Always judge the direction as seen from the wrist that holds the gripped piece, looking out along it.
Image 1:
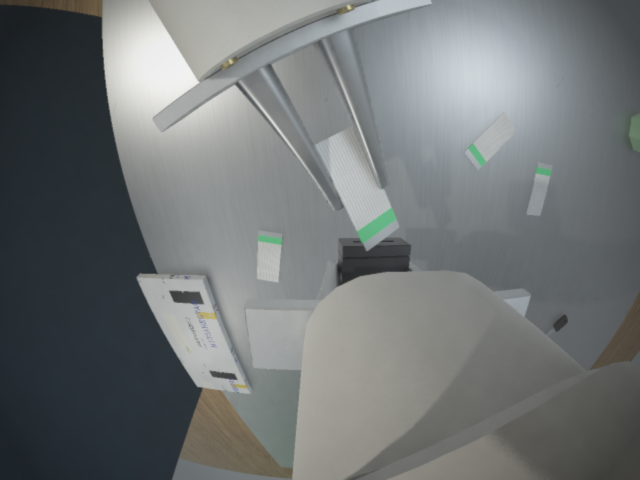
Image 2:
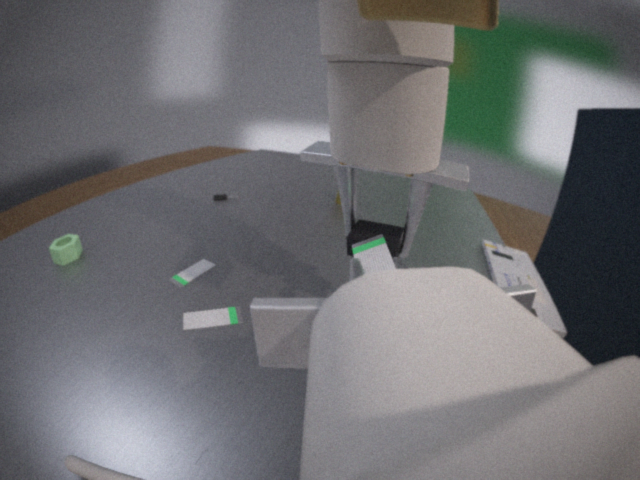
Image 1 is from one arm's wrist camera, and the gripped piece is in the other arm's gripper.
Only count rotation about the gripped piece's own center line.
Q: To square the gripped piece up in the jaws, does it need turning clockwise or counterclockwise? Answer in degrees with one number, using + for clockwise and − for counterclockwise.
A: 22
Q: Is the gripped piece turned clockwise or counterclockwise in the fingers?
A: Counterclockwise
